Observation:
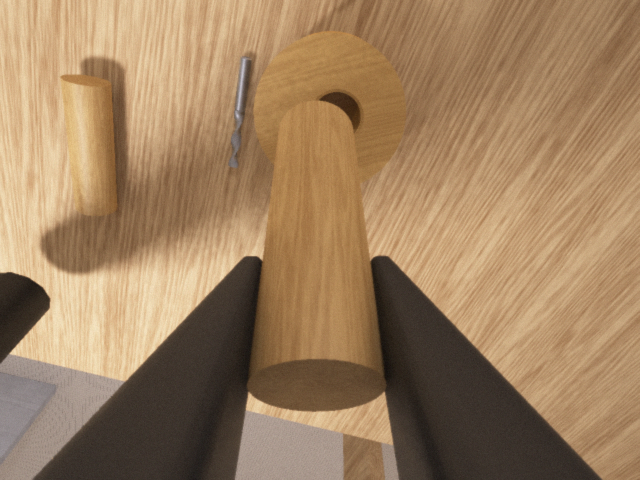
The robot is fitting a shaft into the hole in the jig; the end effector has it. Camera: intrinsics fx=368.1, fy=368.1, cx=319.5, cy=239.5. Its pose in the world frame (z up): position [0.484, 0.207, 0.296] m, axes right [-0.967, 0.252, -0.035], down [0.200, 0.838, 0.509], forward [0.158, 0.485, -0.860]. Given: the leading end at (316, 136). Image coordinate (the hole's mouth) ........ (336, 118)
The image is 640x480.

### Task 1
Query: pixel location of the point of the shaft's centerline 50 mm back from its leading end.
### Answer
(316, 221)

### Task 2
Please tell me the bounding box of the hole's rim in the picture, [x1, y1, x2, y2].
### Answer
[312, 92, 360, 142]

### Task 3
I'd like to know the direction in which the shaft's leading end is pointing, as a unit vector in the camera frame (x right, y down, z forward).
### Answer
[-0.01, -0.74, 0.67]

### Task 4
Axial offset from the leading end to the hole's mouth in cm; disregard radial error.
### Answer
Hard to tell when looking along the axis: probably 8.20 to 10.80 cm. A side view would settle it.

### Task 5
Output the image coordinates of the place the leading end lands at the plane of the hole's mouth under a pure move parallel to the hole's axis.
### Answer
(322, 97)

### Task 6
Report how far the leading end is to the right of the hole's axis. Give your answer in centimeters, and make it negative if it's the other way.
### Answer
-0.90

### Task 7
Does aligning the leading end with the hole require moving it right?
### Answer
yes

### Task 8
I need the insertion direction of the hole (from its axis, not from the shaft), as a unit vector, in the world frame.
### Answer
[0.00, 0.00, -1.00]

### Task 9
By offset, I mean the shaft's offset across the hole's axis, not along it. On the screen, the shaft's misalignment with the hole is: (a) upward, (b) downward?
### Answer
(a) upward

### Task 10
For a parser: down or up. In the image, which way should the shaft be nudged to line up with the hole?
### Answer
down

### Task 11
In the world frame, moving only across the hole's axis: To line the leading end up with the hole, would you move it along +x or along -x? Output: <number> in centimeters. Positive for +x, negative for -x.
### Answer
-0.55

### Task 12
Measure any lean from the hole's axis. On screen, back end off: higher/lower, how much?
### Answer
Lower, 17.0°

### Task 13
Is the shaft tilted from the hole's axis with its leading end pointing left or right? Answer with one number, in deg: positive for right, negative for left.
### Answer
-2.4

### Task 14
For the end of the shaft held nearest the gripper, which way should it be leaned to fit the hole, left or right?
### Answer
left

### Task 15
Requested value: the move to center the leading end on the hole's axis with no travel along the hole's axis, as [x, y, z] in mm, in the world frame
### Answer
[-5.5, 14.5, 0.0]
